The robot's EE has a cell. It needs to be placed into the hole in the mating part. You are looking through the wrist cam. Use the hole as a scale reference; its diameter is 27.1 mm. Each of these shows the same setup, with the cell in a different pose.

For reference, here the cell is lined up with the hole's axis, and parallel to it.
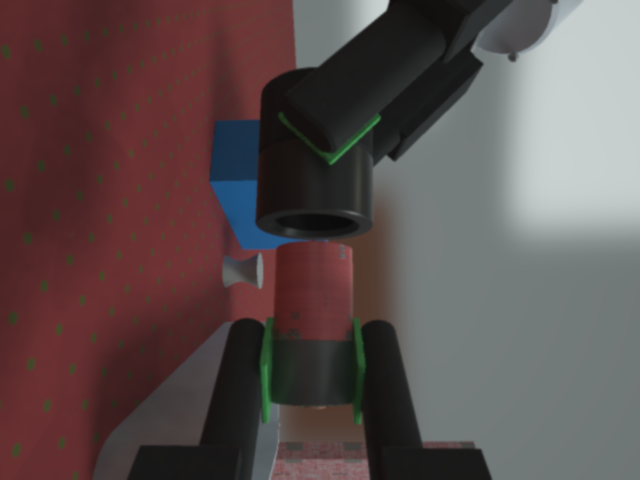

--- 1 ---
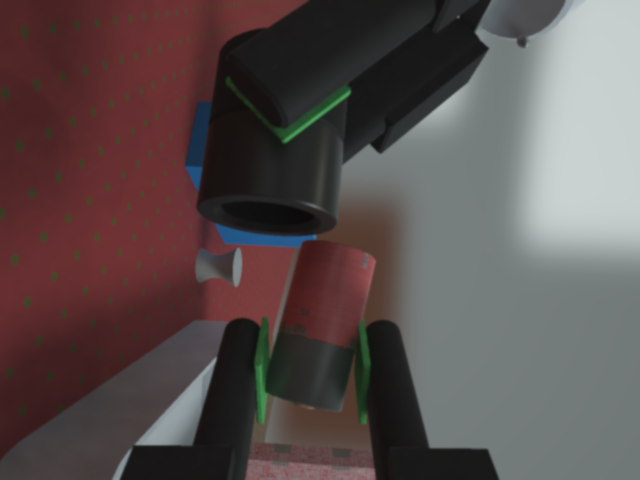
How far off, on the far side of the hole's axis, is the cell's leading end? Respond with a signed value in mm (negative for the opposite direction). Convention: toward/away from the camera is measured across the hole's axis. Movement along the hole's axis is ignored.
+26.0
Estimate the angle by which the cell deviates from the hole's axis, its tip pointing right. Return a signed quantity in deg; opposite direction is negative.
+9
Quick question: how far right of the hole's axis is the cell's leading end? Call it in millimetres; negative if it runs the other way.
+23.1
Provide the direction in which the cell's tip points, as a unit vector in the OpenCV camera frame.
[0.24, -0.94, 0.24]
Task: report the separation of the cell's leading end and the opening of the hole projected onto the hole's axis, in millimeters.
2.1

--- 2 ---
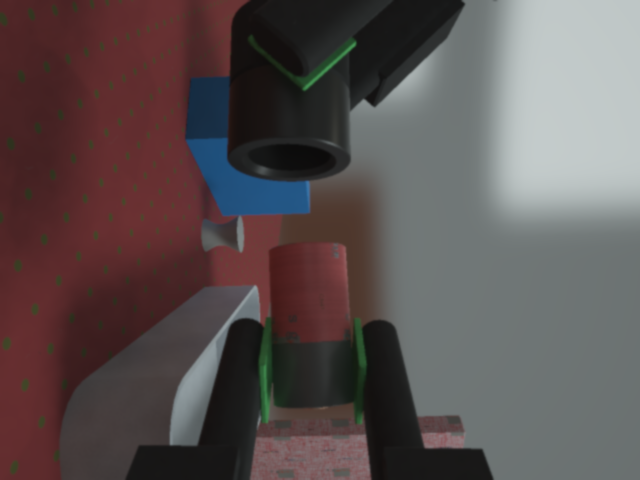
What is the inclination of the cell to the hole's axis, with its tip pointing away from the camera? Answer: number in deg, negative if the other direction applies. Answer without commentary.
0
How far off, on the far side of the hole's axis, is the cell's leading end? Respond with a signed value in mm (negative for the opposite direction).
+9.7
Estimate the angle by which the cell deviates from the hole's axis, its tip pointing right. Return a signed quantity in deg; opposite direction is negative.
-3
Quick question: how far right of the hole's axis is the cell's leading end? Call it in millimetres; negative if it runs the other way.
+5.9
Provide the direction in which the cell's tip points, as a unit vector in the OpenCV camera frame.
[-0.05, -0.98, 0.20]
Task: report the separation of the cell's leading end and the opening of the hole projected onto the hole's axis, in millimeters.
27.2

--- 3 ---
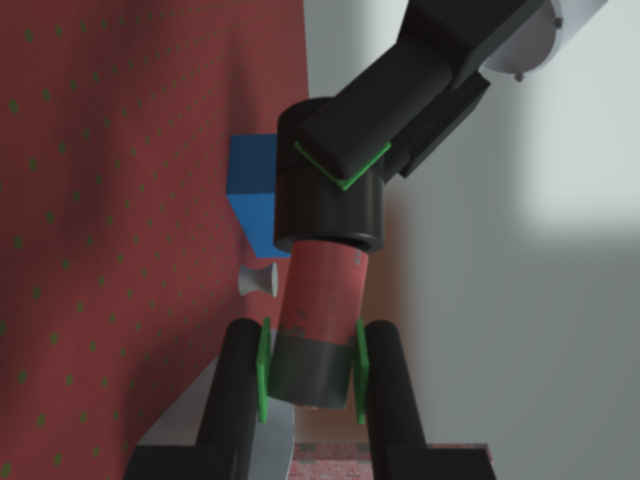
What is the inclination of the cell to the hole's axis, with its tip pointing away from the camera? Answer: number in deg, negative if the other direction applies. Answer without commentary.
0
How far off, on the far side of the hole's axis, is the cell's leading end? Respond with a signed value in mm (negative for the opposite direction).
-10.9
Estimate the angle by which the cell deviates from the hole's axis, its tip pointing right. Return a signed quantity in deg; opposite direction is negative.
+9
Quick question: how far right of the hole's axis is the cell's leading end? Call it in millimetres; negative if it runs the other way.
+0.6
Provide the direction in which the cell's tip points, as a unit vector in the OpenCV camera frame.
[0.17, -0.96, 0.23]
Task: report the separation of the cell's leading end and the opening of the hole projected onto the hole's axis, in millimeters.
3.8

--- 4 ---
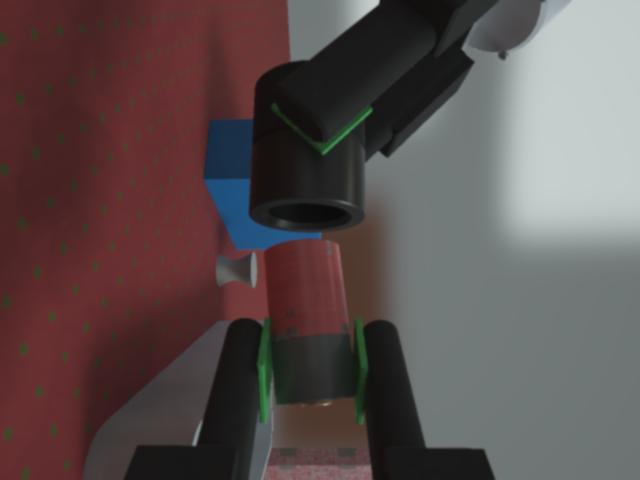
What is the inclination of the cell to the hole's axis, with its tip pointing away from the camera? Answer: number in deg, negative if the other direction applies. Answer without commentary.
+4
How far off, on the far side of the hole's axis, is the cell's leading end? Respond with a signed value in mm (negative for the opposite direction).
+1.6
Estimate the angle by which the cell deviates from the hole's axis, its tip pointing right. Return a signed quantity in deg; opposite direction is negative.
-7
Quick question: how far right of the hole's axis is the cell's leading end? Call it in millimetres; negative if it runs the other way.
-1.8
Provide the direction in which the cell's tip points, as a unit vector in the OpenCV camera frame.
[-0.11, -0.95, 0.31]
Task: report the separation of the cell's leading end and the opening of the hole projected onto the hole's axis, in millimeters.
11.3

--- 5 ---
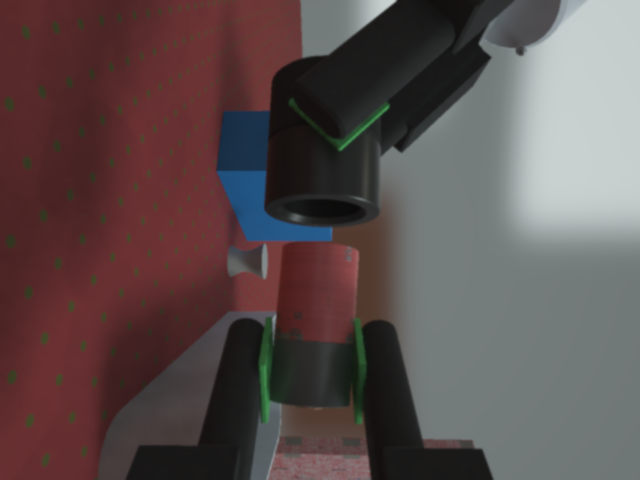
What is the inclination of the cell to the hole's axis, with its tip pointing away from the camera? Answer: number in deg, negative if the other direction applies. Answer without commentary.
-1
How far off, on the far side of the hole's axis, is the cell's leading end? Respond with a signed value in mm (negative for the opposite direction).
-2.2
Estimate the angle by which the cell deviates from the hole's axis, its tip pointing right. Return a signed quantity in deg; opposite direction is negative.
+2
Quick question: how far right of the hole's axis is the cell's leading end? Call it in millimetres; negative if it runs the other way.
-0.1
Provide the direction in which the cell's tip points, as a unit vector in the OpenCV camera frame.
[0.07, -0.97, 0.22]
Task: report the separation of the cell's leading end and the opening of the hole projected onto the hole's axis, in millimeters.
13.6
